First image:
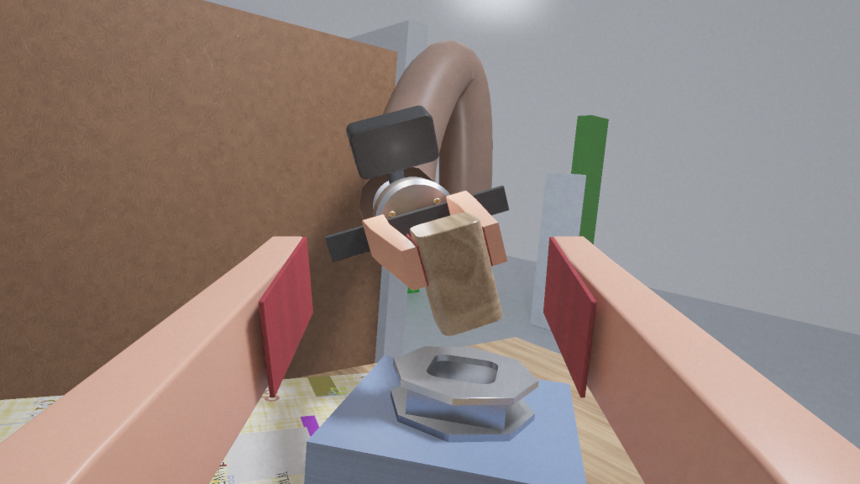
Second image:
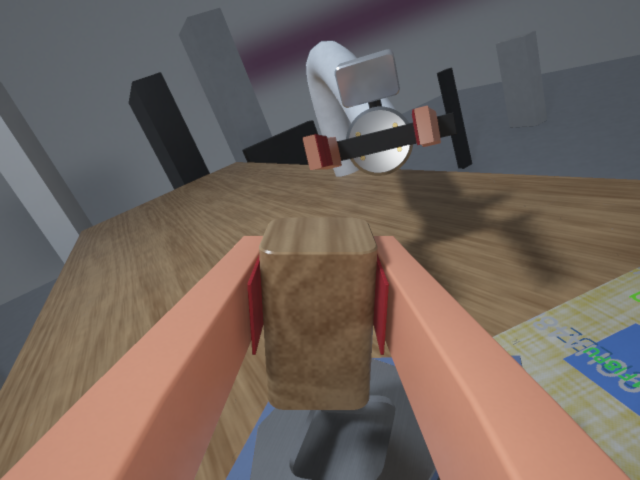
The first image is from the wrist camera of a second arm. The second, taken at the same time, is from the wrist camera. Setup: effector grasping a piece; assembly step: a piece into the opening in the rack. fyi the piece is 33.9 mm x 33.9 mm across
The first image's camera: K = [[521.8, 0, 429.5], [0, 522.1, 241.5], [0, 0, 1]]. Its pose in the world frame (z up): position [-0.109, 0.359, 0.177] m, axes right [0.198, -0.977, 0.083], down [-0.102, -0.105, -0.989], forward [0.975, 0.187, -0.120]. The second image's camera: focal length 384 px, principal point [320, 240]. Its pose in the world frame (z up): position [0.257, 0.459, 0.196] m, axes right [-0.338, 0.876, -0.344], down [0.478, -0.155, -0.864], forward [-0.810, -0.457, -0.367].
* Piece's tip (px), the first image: [467, 318]
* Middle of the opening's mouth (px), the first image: [463, 368]
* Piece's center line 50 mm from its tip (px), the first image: [445, 231]
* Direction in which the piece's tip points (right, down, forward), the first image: [0.25, 0.94, 0.23]
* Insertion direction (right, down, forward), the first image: [-0.08, 0.99, 0.12]
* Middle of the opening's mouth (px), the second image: [343, 434]
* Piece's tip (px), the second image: [318, 375]
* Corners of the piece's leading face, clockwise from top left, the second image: [277, 348], [359, 348], [369, 410], [266, 410]
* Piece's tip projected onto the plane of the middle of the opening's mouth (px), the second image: [344, 430]
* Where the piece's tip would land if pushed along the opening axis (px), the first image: [462, 369]

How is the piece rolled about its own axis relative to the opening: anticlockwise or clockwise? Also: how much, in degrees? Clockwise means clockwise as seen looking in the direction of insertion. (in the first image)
Anticlockwise, 22°

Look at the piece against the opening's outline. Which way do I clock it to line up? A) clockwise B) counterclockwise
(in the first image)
A

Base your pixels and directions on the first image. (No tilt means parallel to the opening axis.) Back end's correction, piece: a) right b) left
a

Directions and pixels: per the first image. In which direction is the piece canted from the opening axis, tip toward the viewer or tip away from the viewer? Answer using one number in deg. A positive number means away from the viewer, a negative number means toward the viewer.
+9

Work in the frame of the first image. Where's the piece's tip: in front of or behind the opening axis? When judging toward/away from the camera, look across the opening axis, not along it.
In front
